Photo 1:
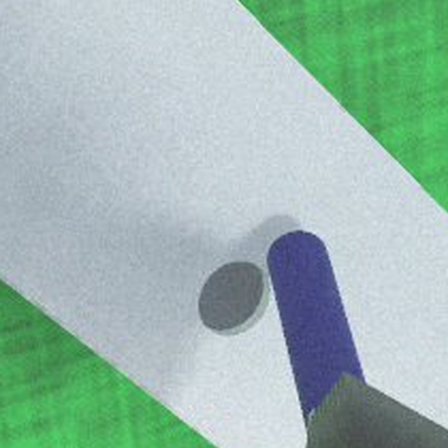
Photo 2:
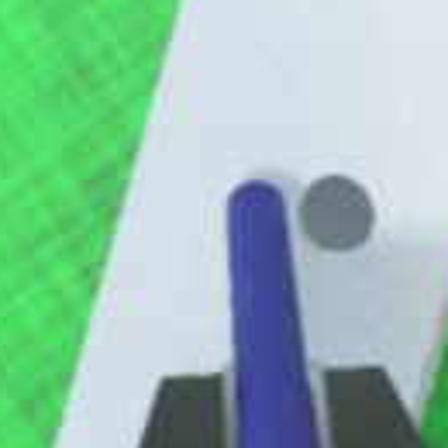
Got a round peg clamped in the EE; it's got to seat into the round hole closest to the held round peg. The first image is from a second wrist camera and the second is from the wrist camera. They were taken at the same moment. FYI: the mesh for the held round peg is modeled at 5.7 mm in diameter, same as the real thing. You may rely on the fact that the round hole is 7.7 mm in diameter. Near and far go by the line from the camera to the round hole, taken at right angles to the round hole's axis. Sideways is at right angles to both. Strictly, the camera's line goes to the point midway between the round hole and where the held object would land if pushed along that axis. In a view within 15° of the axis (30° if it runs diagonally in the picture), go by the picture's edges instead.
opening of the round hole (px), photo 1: (234, 298)
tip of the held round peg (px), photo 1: (297, 257)
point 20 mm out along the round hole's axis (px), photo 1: (336, 381)
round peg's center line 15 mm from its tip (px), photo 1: (319, 341)
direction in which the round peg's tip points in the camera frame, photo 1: [-0.12, -0.53, 0.84]
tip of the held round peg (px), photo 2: (255, 208)
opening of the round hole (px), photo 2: (335, 214)
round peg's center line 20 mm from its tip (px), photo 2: (264, 301)
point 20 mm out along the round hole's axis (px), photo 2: (288, 248)
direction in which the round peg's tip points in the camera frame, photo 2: [-0.06, -0.27, 0.96]
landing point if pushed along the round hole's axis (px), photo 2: (268, 201)
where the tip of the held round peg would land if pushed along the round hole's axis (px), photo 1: (273, 240)
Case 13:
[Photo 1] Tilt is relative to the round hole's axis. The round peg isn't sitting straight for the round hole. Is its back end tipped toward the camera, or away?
Toward
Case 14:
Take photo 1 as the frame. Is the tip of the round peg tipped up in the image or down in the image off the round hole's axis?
up
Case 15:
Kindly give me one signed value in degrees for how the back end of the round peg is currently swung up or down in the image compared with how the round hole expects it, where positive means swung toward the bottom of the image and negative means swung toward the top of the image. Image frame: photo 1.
+19°
